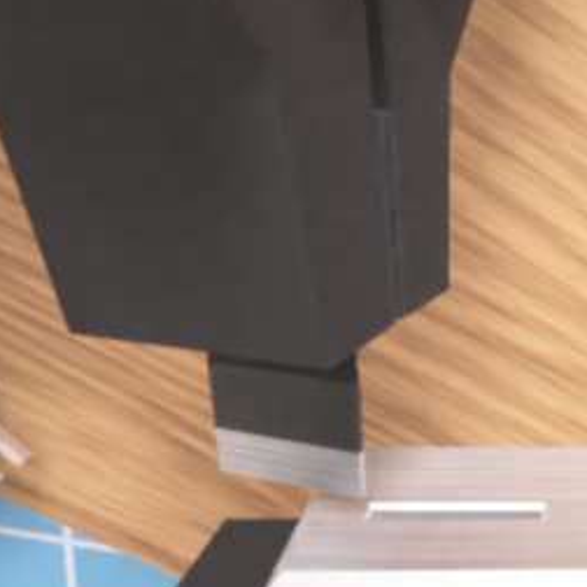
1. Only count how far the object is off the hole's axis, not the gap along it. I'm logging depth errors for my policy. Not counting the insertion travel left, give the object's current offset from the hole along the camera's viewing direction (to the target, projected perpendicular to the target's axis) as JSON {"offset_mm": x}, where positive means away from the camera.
{"offset_mm": 3.4}

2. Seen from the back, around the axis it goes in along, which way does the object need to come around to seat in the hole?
Counterclockwise

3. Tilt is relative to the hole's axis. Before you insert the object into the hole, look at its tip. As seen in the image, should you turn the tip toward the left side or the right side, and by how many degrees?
The right side, 2 degrees

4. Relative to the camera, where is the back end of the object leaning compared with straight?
Away from the camera

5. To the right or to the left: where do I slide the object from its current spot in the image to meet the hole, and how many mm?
To the right, 13.3 mm
